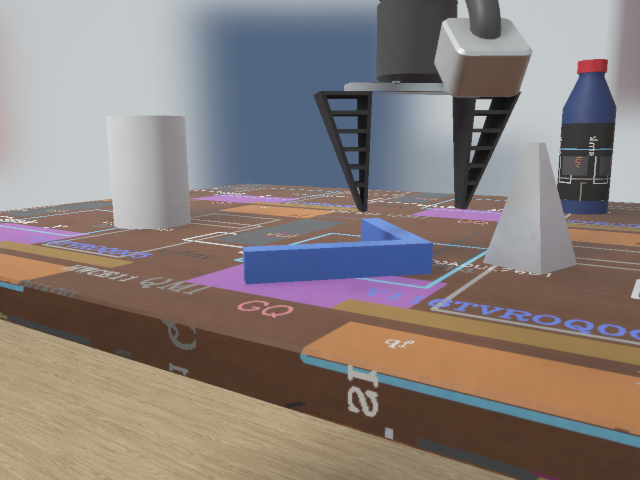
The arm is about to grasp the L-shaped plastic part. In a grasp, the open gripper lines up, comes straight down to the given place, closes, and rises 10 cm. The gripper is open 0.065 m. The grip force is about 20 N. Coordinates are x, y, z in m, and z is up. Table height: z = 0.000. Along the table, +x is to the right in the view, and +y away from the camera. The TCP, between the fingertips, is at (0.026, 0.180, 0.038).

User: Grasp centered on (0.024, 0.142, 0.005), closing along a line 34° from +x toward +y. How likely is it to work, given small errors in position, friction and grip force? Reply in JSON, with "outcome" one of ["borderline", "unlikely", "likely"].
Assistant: {"outcome": "unlikely"}
